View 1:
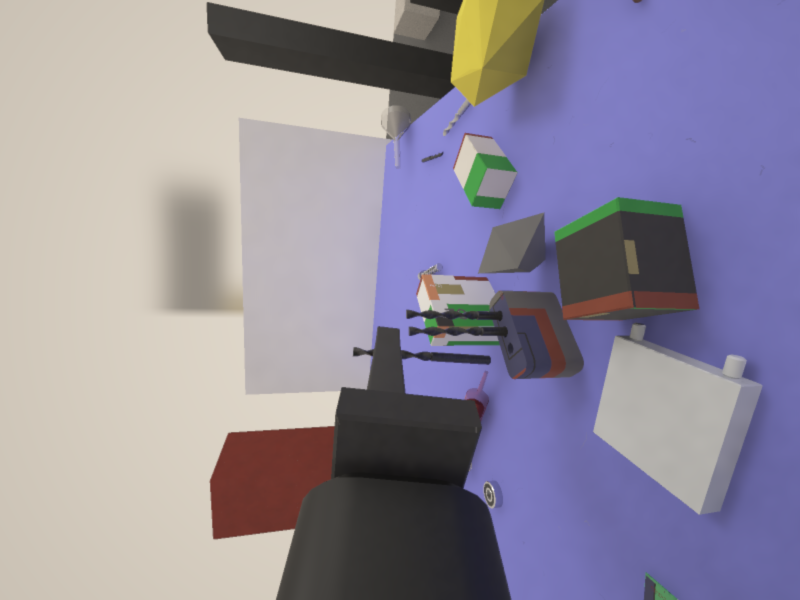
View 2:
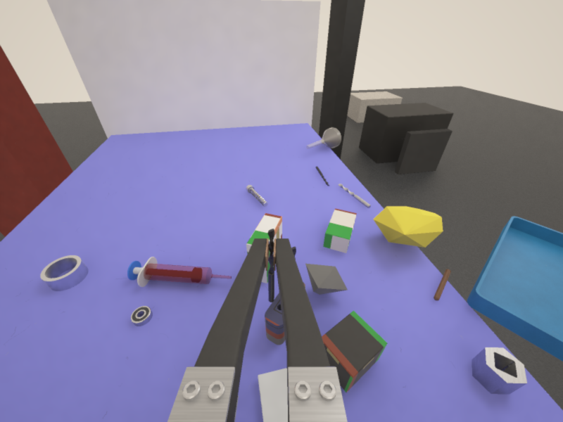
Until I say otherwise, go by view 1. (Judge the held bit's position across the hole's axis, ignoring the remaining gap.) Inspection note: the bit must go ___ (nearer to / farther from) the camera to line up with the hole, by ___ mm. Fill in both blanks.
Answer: Nearer to, 4.3 mm
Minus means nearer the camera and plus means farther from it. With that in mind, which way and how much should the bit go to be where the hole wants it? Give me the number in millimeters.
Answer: -4.3 mm
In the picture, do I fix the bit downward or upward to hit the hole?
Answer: Fix it upward in the picture.
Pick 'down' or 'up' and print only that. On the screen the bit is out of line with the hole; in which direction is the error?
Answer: down
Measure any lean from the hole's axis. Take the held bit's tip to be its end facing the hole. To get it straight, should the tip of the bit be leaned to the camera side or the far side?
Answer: Lean it 4° to the far side.
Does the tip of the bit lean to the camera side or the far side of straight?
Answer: It leans to the camera side, by 4°.
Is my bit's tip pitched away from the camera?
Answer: No.
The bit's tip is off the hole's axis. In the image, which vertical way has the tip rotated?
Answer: Down
